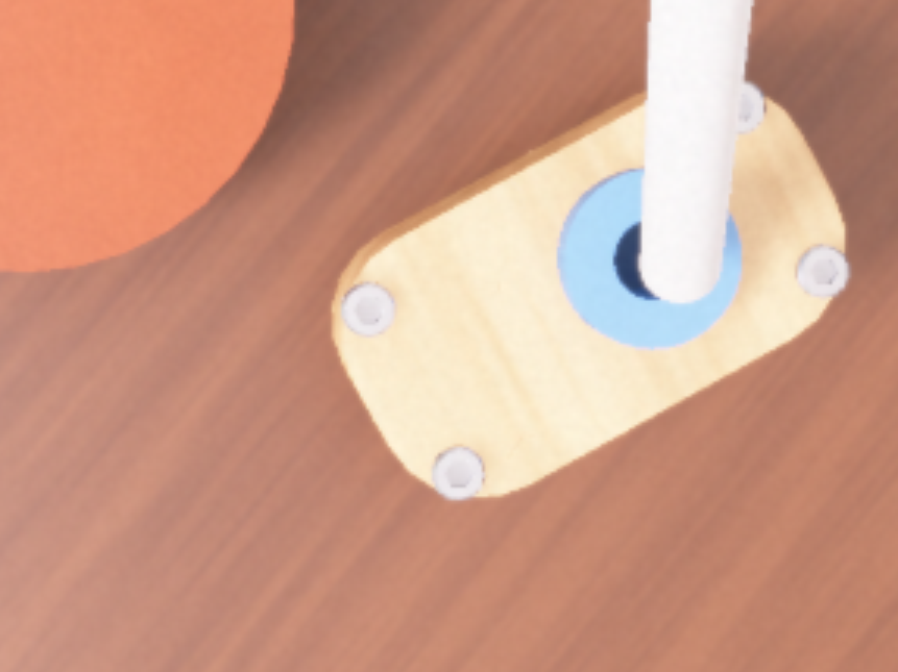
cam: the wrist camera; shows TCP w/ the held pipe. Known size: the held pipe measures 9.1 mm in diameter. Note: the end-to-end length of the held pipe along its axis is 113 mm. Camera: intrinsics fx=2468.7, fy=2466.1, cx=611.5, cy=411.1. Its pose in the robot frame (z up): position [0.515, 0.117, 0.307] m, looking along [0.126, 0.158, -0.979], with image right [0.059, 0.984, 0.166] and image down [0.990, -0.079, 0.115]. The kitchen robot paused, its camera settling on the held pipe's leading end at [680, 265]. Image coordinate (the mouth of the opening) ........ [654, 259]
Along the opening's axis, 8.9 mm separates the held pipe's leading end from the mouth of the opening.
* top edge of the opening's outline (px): [654, 218]
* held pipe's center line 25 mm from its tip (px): [688, 167]
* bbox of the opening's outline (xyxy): [613, 218, 694, 300]
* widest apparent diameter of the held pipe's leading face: 81 px
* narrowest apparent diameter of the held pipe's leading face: 74 px
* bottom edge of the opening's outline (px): [653, 300]
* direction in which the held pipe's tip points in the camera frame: [-0.01, 0.35, 0.94]
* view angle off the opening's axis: 11.0 degrees
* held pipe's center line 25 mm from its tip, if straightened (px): [728, 279]
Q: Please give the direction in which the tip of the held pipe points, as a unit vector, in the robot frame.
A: [0.46, 0.12, -0.88]
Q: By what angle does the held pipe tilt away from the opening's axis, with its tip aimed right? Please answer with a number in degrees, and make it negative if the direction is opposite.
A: 8.2
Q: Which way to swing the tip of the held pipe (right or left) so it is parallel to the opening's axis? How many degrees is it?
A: 8.2 degrees left
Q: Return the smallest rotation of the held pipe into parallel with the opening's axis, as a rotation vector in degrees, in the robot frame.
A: [-7, 28, 0]
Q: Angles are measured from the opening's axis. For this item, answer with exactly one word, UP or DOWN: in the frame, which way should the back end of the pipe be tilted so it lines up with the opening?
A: DOWN
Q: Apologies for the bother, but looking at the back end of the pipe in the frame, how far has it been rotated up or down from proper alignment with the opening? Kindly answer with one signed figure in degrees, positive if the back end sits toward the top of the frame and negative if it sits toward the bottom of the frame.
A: +27.1°
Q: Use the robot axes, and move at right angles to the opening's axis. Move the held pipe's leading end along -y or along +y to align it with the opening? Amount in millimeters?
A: 1.4 mm -y
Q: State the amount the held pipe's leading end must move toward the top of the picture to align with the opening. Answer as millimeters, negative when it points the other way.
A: 0.2
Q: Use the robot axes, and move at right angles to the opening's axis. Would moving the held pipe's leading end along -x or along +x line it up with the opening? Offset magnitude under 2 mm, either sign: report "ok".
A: ok
